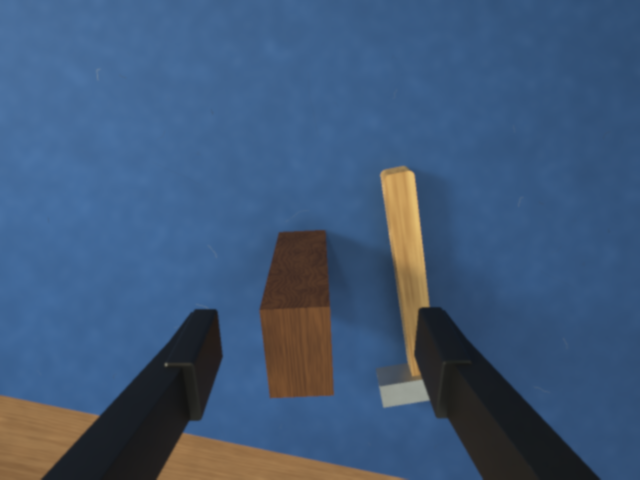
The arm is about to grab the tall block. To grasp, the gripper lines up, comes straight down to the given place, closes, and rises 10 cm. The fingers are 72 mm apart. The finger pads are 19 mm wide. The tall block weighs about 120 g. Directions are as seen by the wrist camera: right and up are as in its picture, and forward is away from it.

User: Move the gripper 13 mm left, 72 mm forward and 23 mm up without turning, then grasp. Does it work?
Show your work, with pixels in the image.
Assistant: Open fingertips: [229, 261] and [360, 260]
Their height above the table: 75 mm
Way in: clear.
The fingers overlap it by 33 mm from their tips.
They only catch its edge, so the first finger pushes it aside.
Answer: No.

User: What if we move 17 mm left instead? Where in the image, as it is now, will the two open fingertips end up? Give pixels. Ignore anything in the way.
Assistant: [175, 333] and [370, 332]

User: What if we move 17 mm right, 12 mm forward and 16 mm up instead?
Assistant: [271, 286] and [451, 285]

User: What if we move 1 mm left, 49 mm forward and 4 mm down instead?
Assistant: [242, 319] and [389, 318]

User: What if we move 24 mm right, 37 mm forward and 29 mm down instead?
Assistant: [292, 378] and [447, 376]
